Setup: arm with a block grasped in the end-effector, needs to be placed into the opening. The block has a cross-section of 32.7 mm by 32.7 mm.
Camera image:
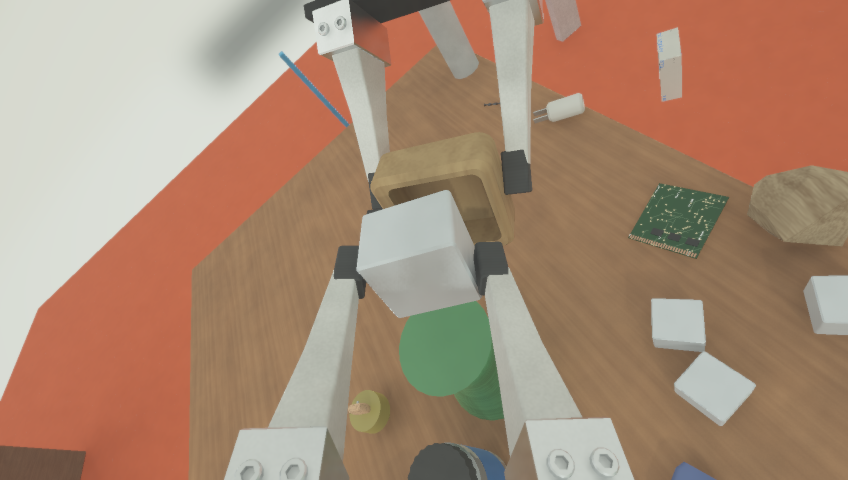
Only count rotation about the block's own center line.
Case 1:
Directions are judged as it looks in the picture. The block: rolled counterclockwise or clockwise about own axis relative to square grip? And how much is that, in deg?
21° counterclockwise
